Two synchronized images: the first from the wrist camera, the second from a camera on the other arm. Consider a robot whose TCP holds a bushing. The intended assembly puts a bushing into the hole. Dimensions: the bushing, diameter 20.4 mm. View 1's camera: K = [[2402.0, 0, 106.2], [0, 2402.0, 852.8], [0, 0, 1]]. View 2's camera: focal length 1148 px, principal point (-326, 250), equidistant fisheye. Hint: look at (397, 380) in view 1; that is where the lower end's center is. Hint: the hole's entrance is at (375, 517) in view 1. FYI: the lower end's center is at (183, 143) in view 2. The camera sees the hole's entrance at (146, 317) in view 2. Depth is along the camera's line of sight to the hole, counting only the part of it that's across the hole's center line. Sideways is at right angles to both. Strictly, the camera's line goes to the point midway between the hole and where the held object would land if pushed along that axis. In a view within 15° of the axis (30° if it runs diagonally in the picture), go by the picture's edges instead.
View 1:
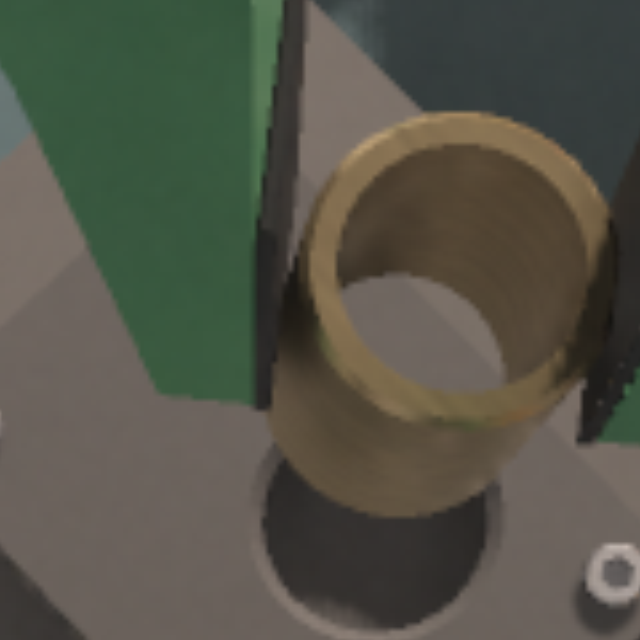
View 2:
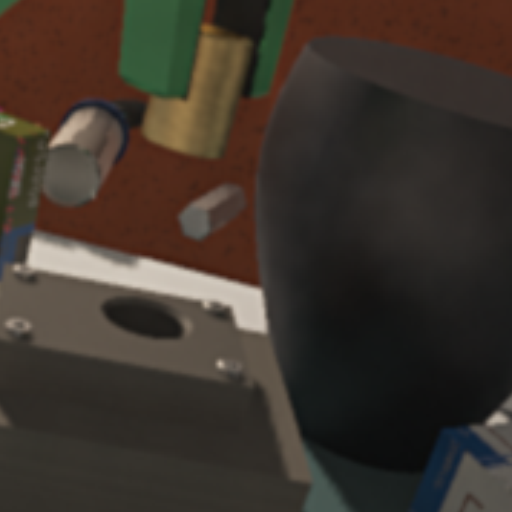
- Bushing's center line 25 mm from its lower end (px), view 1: (456, 278)
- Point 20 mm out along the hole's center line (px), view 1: (388, 466)
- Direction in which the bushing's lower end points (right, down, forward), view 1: [-0.03, 0.06, 1.00]
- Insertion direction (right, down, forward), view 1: [0.06, 0.08, 1.00]
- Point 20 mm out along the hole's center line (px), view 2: (164, 242)
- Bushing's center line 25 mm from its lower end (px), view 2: (209, 39)
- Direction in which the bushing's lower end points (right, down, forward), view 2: [-0.14, 0.92, 0.37]
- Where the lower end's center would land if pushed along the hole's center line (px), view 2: (143, 316)
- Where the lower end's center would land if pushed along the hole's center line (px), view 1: (367, 512)
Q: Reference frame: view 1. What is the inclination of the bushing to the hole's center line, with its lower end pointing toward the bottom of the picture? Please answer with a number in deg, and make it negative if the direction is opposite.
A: -0.7
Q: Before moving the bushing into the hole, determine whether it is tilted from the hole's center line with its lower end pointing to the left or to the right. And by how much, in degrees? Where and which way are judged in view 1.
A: Left, 5.0°
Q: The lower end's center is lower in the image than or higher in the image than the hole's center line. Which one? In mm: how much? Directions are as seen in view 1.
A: Higher, 0.5 mm
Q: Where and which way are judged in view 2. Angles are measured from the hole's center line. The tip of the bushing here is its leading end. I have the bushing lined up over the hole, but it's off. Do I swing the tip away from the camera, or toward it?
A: Away from the camera.
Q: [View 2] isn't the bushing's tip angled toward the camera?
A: yes
